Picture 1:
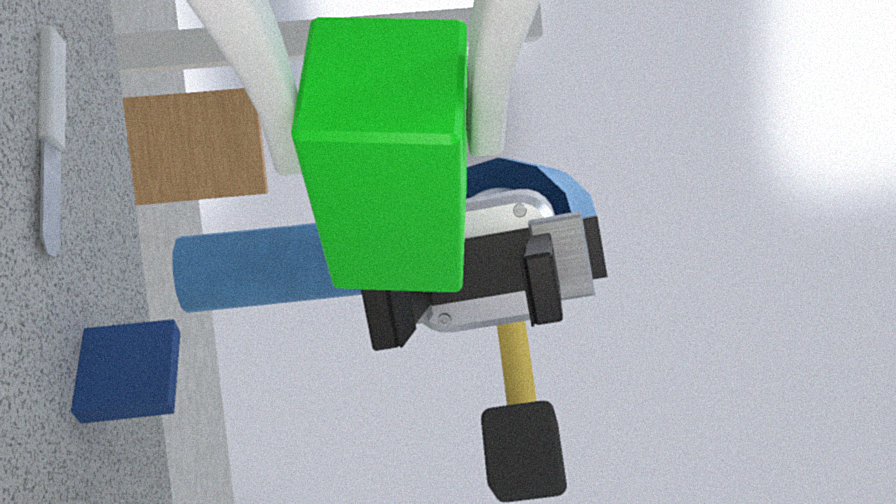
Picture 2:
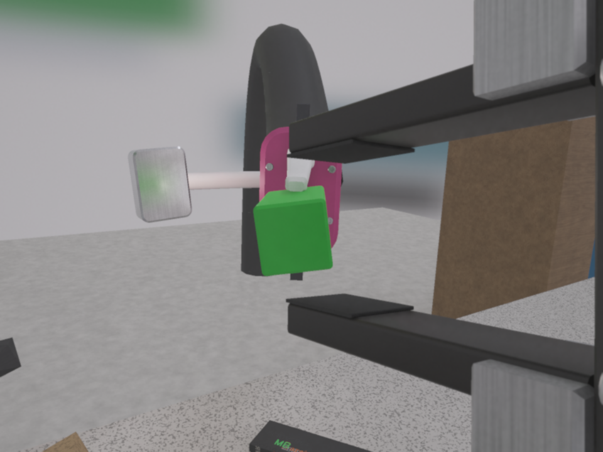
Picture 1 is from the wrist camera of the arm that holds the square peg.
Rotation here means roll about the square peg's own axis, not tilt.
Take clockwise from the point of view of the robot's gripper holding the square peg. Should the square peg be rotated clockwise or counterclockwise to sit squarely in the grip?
counterclockwise
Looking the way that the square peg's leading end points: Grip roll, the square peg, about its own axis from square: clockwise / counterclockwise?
clockwise
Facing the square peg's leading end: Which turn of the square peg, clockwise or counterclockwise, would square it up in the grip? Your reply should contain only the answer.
clockwise
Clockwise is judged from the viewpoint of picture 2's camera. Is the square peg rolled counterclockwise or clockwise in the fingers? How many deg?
counterclockwise, 9°
